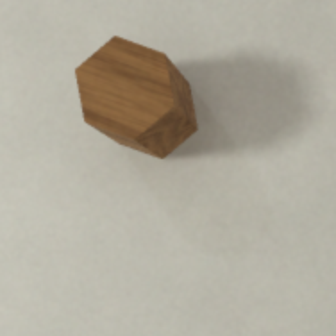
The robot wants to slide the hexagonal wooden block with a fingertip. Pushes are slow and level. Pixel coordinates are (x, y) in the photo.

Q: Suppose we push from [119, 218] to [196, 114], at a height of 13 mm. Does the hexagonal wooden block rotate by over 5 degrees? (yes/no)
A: yes
